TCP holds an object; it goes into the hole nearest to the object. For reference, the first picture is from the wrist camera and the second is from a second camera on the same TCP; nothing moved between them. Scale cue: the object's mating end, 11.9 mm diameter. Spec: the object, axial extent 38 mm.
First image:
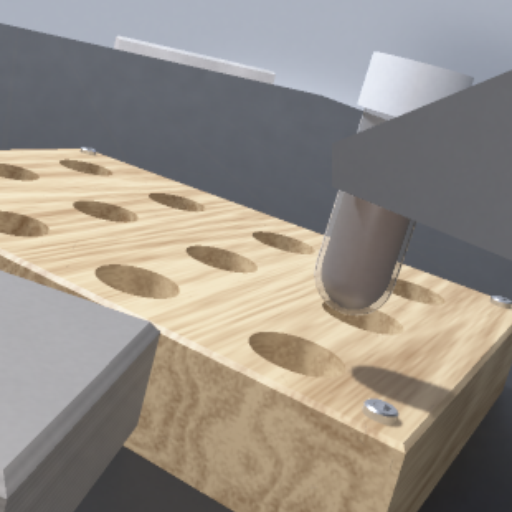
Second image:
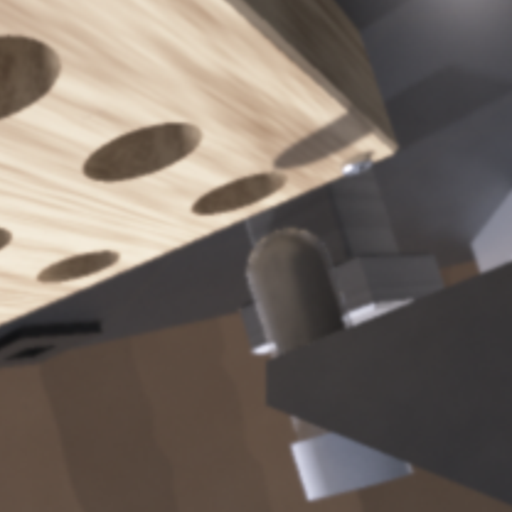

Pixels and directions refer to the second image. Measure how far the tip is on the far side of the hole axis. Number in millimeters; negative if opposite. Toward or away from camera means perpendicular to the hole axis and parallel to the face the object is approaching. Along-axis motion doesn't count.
-3.3
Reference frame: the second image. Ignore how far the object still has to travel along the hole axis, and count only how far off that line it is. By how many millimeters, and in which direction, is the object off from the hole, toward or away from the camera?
3.3 mm toward the camera
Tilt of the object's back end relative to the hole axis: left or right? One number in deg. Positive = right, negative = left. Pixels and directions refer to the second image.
0.8
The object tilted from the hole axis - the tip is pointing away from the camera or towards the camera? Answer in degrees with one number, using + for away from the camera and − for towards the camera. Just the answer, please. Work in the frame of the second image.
1.9
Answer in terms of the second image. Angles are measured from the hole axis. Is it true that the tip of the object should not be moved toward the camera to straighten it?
No
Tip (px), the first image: (342, 311)
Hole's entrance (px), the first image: (296, 353)
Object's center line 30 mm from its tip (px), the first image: (405, 120)
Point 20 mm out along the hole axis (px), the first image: (331, 230)
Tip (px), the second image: (276, 233)
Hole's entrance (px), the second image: (238, 194)
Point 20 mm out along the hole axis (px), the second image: (276, 318)
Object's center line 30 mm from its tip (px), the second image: (341, 429)
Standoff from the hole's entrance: 8.4 mm
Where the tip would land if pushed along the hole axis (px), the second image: (260, 180)
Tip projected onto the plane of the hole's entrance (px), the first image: (327, 362)
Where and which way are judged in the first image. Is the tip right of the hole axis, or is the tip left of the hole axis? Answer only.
Right
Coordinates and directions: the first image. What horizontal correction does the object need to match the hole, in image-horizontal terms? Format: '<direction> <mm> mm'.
left 4.8 mm
